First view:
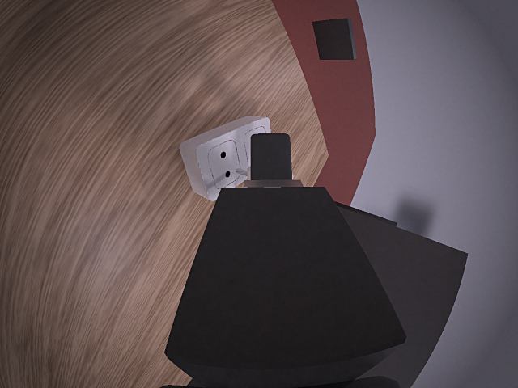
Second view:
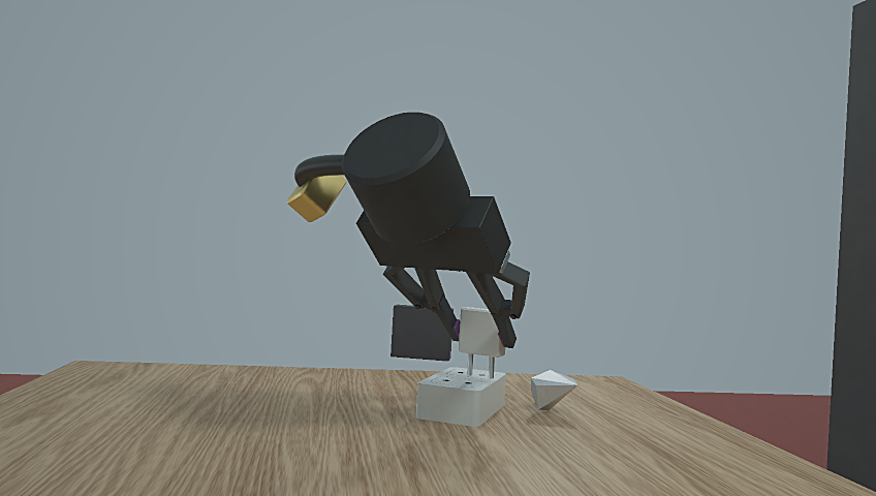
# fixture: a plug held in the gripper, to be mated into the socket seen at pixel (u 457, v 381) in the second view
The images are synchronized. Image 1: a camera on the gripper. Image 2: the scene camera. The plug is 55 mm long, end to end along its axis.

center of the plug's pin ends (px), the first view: (237, 180)
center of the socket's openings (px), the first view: (225, 164)
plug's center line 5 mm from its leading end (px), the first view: (241, 181)
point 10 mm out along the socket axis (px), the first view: (233, 167)
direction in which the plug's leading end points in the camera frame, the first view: [-0.75, -0.28, 0.60]
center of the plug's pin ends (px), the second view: (480, 376)
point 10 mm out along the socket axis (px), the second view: (457, 369)
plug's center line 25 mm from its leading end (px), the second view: (481, 345)
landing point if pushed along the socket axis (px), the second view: (479, 383)
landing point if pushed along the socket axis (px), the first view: (233, 179)
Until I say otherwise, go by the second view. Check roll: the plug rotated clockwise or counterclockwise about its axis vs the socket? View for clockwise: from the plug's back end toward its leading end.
clockwise
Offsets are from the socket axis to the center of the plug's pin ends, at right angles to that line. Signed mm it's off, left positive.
-18.2 mm
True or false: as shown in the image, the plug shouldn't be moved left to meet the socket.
False
